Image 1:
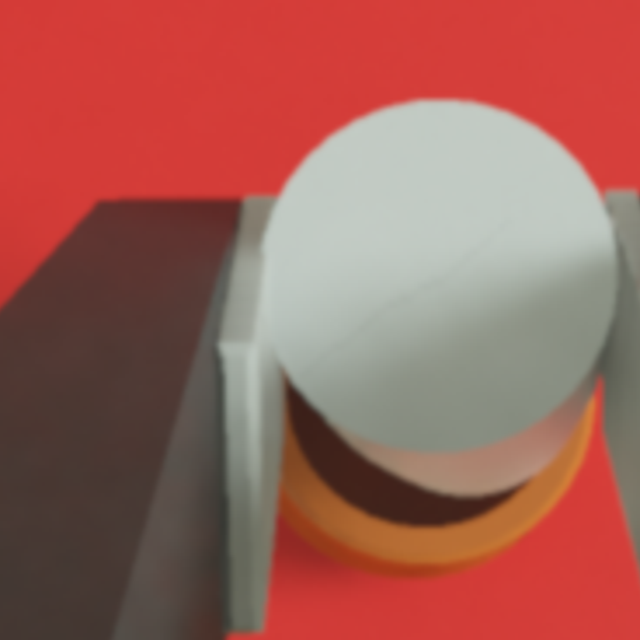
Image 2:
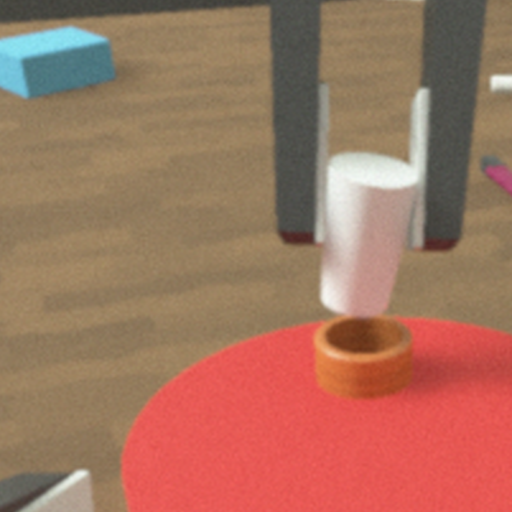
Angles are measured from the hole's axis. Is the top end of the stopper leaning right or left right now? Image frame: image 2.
Right

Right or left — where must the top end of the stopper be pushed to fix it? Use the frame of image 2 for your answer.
It must be pushed to the left.

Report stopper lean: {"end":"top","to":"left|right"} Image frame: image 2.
{"end":"top","to":"right"}

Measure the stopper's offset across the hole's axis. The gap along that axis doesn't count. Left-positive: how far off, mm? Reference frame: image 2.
2 mm

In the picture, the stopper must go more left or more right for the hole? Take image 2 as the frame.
More right

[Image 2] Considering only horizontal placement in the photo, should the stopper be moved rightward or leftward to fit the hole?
It should be moved rightward.
